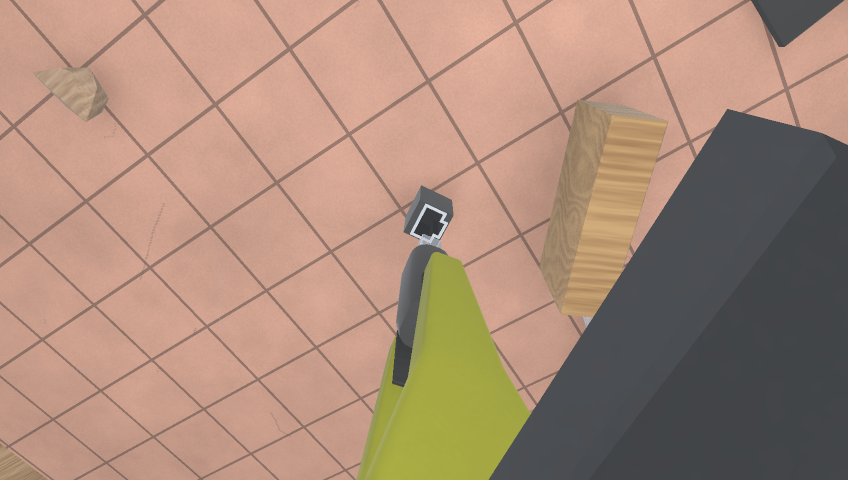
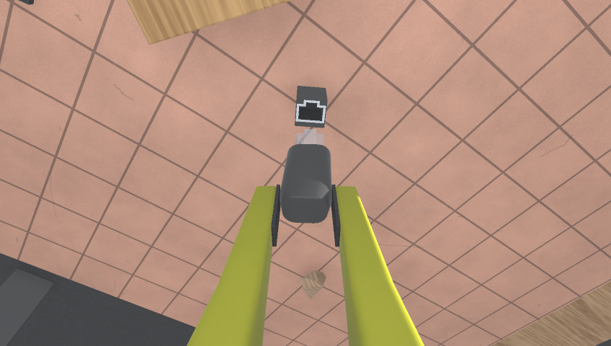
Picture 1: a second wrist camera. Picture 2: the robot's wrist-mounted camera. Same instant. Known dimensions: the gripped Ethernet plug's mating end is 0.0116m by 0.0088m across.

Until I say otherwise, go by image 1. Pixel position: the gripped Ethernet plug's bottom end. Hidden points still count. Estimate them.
x=425, y=251

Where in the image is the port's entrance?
x=428, y=223

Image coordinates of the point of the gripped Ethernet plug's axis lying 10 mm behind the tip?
x=425, y=263

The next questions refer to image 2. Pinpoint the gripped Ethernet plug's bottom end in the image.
x=310, y=140

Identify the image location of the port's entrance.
x=310, y=113

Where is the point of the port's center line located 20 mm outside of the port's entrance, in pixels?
x=311, y=131

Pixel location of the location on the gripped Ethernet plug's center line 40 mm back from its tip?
x=305, y=195

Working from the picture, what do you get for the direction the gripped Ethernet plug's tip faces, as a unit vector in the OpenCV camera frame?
[0.05, -0.55, 0.84]

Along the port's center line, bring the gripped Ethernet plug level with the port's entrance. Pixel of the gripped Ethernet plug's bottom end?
x=309, y=115

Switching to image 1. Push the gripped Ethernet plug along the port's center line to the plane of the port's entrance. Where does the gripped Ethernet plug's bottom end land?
x=426, y=222

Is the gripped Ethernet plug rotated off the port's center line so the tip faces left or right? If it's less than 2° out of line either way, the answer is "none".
none

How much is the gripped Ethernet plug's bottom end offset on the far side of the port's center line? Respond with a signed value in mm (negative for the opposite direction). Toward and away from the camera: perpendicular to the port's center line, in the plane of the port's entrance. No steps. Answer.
-0.6

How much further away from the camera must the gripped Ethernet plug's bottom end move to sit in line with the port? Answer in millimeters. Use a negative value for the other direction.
0.6

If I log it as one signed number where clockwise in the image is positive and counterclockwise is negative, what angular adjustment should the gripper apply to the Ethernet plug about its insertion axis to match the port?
5°

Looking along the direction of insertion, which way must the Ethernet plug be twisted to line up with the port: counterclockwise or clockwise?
clockwise

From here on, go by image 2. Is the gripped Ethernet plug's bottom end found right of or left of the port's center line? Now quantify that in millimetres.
left, 0.4 mm

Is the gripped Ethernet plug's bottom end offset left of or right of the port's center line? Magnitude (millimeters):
left, 0.4 mm
